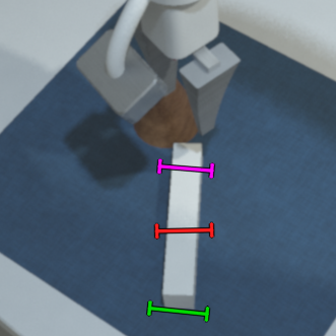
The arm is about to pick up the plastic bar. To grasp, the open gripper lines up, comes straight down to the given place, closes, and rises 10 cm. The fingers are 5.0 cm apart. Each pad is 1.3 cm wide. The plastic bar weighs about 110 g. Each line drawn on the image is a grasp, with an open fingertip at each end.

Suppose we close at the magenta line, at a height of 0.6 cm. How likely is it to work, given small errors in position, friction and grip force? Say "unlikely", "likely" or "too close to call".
likely
